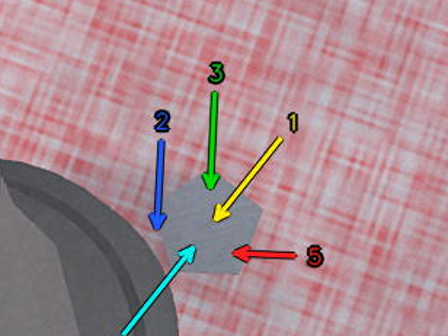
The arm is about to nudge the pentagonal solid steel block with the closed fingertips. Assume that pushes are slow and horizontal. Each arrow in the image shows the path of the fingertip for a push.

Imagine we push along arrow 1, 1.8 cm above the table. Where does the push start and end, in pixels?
From (280, 139) to (216, 219)

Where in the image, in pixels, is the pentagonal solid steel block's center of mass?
(208, 228)

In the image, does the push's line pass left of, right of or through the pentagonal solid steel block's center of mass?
Through it

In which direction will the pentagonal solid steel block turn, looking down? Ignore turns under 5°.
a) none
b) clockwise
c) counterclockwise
a
